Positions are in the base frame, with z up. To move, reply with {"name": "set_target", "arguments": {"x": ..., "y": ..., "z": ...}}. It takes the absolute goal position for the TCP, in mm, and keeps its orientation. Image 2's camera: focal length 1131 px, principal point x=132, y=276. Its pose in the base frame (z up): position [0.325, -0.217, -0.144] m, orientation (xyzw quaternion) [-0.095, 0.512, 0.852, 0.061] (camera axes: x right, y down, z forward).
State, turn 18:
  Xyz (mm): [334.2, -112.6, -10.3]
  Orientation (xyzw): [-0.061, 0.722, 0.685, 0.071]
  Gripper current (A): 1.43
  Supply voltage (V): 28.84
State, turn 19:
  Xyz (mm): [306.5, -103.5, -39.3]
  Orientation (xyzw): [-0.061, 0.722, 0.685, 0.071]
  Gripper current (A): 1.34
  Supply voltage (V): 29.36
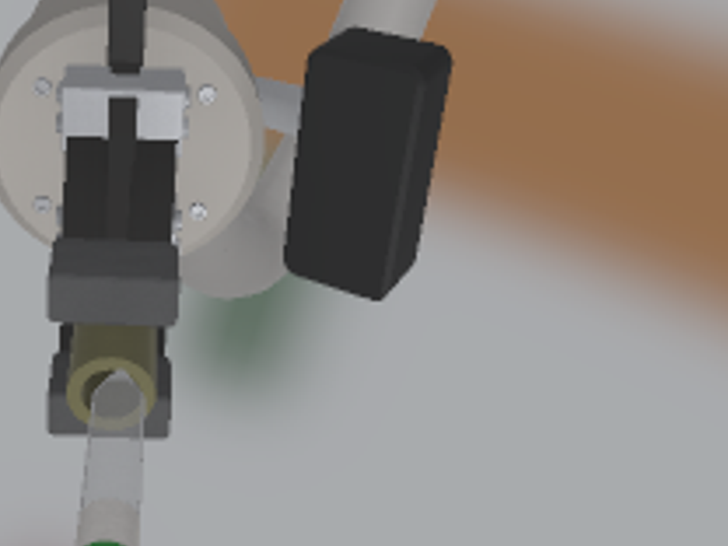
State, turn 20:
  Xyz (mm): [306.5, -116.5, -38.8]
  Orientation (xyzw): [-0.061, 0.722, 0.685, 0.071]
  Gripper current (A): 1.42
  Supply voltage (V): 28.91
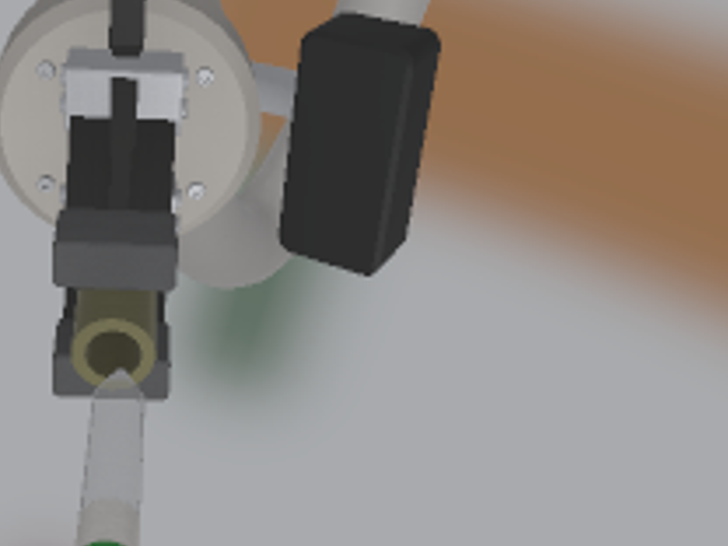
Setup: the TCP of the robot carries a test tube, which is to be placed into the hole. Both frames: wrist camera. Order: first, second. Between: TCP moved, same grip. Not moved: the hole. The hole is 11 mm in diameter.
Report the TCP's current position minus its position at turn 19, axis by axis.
[0.0, -13.0, 0.5]
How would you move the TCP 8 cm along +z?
{"name": "set_target", "arguments": {"x": 306.5, "y": -116.5, "z": 41.2}}
